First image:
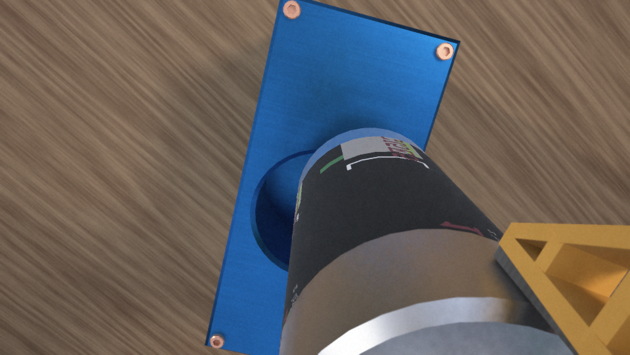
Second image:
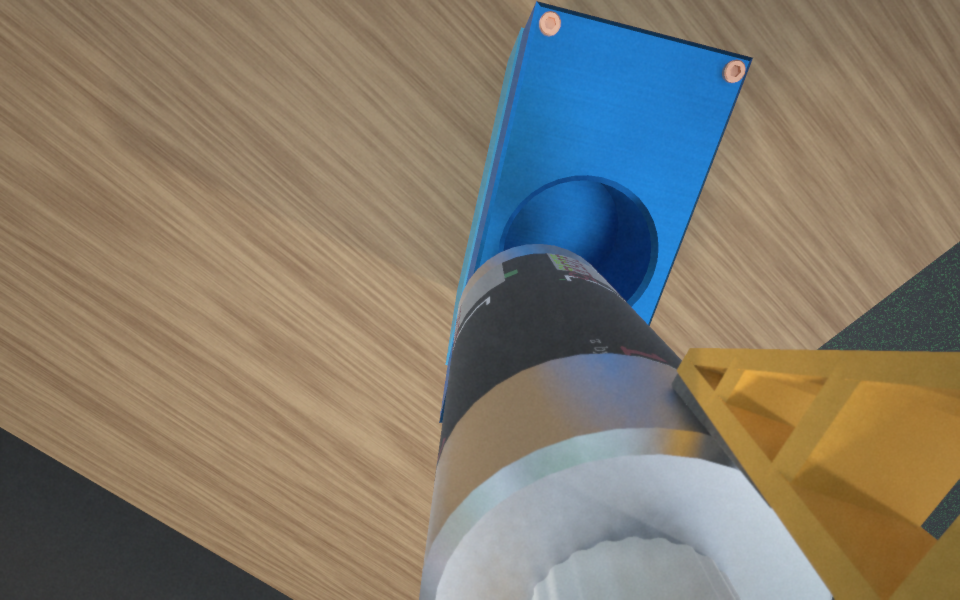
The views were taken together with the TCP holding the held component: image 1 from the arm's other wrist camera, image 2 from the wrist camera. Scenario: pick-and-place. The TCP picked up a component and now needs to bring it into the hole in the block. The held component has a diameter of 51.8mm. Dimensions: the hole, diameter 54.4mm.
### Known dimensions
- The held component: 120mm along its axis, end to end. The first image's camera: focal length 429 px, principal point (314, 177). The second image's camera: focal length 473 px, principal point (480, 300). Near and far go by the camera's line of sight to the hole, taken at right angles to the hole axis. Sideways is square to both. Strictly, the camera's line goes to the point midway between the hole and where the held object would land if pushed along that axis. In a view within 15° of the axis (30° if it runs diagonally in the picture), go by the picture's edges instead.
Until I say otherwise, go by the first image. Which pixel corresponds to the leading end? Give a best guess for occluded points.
(366, 195)
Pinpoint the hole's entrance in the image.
(318, 216)
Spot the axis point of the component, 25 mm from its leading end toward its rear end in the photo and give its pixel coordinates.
(375, 222)
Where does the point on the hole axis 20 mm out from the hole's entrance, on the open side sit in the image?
(319, 234)
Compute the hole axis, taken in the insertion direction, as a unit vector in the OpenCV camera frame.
[-0.01, -0.26, 0.97]
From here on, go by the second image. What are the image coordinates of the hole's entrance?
(577, 257)
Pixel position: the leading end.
(533, 318)
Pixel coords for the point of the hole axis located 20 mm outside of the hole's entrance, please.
(589, 274)
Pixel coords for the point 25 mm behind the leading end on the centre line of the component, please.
(543, 347)
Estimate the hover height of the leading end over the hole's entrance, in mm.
19.2
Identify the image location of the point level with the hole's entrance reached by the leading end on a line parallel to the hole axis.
(528, 298)
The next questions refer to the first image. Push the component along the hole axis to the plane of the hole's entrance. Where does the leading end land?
(361, 181)
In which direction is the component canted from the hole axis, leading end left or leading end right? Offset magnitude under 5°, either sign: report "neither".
neither
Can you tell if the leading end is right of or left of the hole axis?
right
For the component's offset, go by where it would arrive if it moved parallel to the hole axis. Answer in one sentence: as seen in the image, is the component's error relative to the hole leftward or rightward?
Its error is rightward.
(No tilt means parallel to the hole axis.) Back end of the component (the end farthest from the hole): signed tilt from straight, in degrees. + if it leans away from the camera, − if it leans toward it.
3°
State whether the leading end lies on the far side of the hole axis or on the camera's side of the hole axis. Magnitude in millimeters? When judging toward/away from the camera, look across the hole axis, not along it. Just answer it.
11.4 mm to the camera's side
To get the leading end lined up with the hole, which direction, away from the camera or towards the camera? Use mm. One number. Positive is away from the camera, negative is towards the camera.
11.4
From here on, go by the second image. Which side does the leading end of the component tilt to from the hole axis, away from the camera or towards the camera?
away
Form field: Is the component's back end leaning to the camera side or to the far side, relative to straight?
The back end leans 2° to the camera side.
